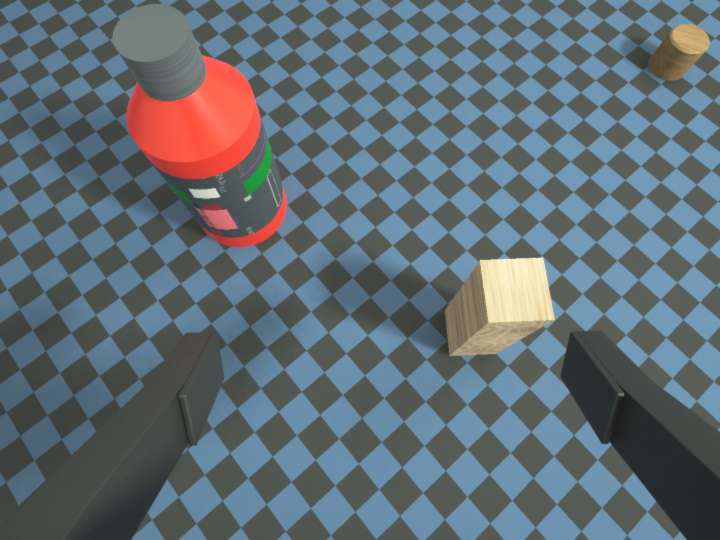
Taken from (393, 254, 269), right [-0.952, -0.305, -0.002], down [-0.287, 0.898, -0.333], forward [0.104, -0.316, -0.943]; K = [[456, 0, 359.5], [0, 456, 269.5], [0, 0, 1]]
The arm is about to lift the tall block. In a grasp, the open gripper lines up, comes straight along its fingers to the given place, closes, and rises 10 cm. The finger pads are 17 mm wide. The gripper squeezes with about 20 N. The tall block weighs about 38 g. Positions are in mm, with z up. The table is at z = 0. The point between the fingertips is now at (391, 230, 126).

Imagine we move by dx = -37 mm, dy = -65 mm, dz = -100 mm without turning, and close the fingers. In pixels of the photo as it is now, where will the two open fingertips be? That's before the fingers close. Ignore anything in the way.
(381, 292) and (573, 291)

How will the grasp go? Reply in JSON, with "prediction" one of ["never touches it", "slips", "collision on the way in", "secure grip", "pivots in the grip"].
{"prediction": "secure grip"}

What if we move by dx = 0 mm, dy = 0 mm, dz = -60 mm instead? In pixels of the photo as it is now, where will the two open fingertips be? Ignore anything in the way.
(261, 377) and (506, 376)

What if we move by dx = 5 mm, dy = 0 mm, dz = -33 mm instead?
(234, 364) and (515, 363)

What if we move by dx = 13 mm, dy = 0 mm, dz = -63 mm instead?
(236, 369) and (476, 367)

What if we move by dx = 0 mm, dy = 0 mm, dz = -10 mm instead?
(229, 360) and (552, 358)

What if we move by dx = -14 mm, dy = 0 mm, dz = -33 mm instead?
(279, 380) and (563, 378)

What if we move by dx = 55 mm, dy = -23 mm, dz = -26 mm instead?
(135, 267) and (407, 266)

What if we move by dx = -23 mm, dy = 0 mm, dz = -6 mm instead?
(292, 380) and (627, 378)
